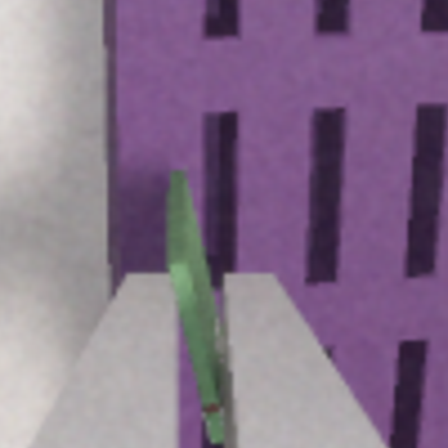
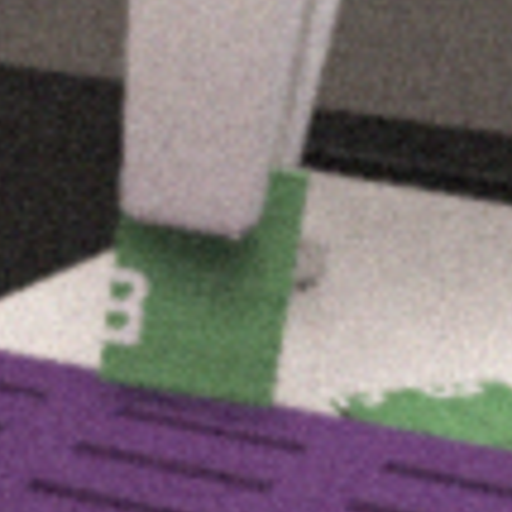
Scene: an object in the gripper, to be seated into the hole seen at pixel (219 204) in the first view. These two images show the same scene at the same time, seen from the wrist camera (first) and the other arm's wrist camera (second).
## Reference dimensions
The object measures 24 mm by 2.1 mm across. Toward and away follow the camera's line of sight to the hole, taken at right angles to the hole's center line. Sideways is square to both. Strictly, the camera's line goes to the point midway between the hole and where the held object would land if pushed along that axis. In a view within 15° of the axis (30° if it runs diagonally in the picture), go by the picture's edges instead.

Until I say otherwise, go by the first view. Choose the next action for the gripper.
Tilt the object's rear end 8 deg right and 4 deg farther from the camera, pivoting on its leading end. Twist it 12 deg clockwise, as seen from its rear end. Move the object 5.7 mm right and 3.3 mm closer to the camera. Then guide it straight in.
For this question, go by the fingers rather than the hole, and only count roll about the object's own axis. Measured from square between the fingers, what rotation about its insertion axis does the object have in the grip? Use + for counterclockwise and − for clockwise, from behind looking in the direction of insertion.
12°
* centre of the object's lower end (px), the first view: (195, 250)
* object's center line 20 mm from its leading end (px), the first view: (197, 312)
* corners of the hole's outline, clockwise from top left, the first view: (204, 114), (237, 113), (234, 290), (203, 292)
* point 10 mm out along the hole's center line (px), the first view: (234, 231)
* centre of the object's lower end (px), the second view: (184, 392)
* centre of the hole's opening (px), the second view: (210, 427)
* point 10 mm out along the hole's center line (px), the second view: (217, 358)
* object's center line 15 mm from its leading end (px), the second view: (200, 285)
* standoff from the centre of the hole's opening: 2.7 mm
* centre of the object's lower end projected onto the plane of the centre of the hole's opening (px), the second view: (182, 411)
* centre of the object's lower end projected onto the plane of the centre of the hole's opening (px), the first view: (192, 242)
